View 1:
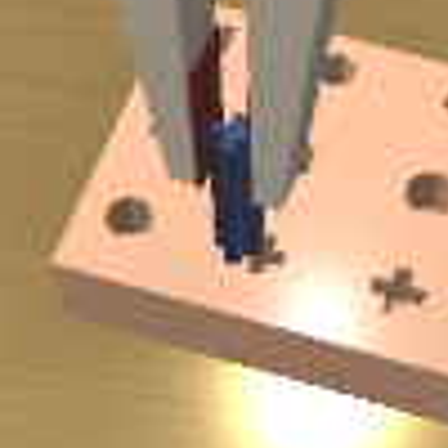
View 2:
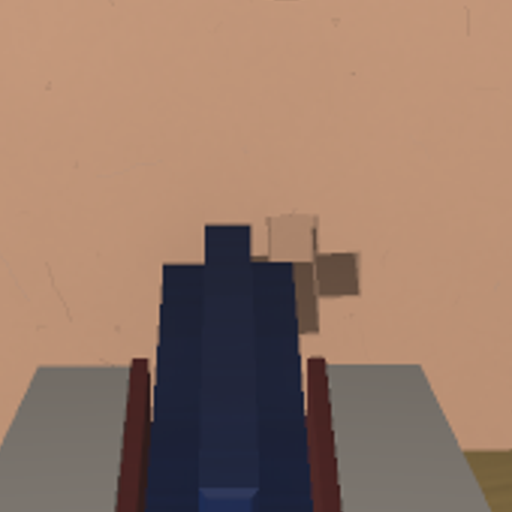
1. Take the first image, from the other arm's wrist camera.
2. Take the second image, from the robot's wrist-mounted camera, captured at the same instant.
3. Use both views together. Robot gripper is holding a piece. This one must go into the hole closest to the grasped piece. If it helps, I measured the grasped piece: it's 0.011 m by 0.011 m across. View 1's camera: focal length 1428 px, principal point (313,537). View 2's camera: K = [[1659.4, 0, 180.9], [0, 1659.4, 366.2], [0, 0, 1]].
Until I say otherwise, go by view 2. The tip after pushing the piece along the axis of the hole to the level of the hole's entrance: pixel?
(228,279)

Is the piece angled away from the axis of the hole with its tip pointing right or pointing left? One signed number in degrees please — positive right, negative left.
0

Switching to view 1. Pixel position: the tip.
(239,246)

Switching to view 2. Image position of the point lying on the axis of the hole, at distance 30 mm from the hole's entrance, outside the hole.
(308,468)

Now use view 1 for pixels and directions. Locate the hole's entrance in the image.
(262,253)

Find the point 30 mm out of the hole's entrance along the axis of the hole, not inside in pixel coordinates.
(259,172)

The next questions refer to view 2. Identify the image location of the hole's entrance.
(294,277)

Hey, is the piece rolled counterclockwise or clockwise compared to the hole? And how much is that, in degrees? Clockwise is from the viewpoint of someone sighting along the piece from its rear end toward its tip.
Clockwise, 2 degrees

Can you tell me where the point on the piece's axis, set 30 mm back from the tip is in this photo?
(228,470)

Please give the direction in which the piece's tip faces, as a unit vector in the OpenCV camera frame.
[0.02, -0.49, 0.87]

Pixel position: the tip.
(228,280)

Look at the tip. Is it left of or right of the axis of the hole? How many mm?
Left, 6 mm

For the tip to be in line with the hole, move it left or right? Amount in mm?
Right, 6 mm

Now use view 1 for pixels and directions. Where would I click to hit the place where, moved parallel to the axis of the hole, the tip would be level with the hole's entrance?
(239,247)

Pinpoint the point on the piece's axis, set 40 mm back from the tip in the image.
(234,134)
